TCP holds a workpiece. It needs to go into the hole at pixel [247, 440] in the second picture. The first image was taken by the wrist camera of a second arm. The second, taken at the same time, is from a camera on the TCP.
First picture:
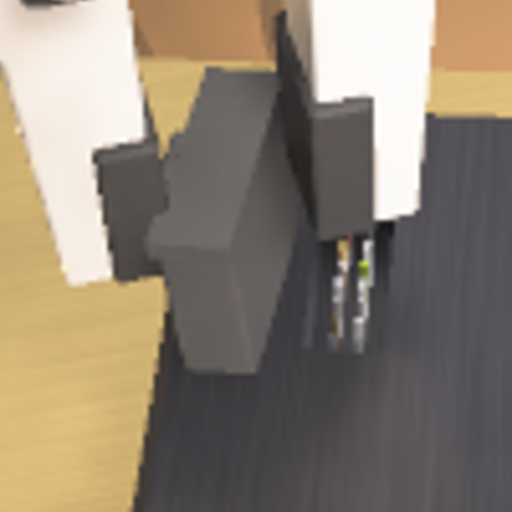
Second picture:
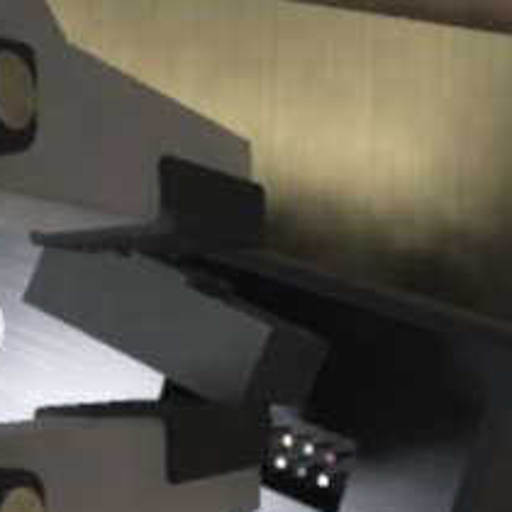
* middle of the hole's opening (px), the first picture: (351, 262)
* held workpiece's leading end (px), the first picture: (245, 289)
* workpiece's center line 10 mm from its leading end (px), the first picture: (230, 219)
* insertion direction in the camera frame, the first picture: [0.01, 0.60, 0.80]
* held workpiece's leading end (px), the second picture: (222, 330)
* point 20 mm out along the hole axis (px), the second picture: (147, 456)
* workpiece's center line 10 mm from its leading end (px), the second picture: (181, 321)
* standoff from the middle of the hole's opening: 0.002 m
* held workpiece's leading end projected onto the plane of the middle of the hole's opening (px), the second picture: (229, 330)
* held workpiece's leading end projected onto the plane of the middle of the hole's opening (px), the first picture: (246, 299)
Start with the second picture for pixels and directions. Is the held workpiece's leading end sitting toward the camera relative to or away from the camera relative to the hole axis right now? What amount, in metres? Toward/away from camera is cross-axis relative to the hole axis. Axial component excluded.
away, 0.001 m
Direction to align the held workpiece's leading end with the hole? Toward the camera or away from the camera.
toward
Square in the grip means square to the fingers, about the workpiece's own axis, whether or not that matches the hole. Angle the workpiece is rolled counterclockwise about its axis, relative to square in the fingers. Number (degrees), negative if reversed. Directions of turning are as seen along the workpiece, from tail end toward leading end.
-26
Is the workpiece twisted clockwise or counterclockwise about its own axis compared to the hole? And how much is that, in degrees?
clockwise, 6°
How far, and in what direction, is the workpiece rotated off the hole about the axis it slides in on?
6 degrees clockwise
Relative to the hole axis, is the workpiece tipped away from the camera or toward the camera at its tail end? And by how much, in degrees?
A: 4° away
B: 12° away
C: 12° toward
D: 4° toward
D
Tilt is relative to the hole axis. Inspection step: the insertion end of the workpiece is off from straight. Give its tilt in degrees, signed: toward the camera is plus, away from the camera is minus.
-4°
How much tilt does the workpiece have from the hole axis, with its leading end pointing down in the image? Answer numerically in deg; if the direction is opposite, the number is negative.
3
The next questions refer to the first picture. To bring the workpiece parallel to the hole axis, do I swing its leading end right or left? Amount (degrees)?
left, 4°
